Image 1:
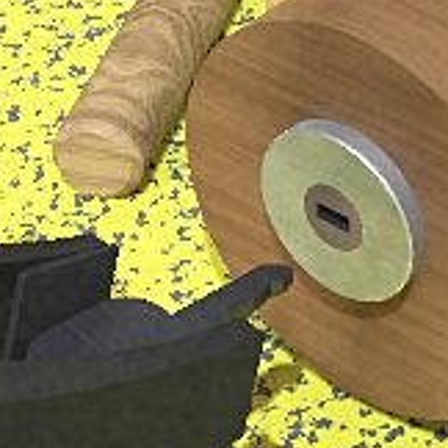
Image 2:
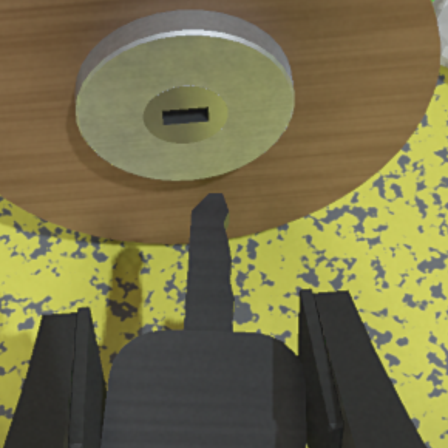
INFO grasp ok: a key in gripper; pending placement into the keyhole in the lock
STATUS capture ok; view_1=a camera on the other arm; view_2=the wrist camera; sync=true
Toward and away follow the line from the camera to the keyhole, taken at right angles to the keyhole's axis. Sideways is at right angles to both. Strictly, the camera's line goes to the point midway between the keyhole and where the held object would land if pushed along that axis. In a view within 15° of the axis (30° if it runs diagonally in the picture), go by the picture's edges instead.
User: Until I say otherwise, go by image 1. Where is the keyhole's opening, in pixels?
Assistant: (333, 217)
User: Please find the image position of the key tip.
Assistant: (289, 273)
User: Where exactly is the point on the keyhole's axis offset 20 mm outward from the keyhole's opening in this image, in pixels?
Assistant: (251, 280)
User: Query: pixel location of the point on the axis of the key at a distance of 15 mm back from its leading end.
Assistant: (216, 313)
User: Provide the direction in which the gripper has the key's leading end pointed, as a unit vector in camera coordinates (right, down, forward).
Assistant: [0.73, -0.30, 0.62]
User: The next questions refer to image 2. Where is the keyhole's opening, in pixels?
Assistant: (185, 115)
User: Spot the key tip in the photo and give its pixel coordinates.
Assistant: (215, 199)
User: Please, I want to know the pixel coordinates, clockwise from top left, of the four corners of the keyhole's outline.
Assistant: (161, 110), (208, 106), (209, 121), (163, 125)
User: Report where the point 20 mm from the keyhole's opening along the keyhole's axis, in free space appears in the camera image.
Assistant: (195, 232)
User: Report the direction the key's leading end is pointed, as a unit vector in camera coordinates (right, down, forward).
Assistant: [0.06, -0.87, 0.50]
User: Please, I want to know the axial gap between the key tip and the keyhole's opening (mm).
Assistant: 14.8
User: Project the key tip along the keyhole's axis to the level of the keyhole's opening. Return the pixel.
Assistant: (207, 115)
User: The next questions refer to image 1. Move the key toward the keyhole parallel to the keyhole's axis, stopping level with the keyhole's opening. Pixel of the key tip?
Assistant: (348, 226)
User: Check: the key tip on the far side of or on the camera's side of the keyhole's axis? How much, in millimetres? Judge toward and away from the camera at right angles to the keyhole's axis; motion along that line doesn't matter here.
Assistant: 1.8 mm to the camera's side
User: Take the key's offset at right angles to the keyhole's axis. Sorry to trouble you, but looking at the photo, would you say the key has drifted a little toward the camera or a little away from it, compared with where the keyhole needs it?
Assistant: toward
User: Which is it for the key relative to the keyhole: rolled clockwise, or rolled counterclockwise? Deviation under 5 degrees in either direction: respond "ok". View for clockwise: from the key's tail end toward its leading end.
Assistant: ok
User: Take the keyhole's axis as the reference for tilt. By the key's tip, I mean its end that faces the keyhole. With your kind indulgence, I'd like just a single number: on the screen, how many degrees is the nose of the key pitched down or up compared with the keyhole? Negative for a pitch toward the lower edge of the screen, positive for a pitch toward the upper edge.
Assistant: -8°
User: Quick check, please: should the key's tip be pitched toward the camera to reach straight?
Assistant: No
